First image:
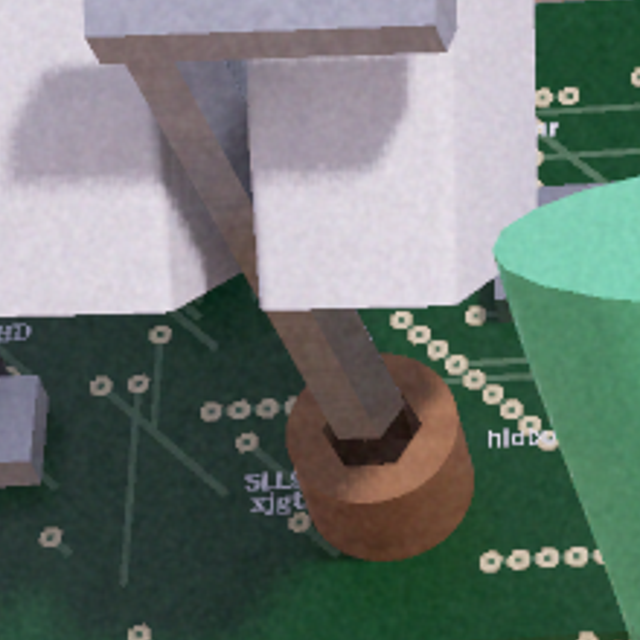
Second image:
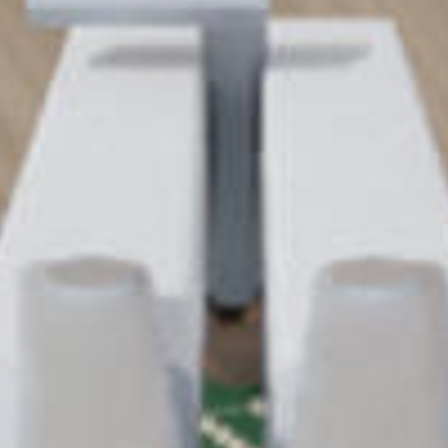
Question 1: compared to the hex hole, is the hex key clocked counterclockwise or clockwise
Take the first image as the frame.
clockwise
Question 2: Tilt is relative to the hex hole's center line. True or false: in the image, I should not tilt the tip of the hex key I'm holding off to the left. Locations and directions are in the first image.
False
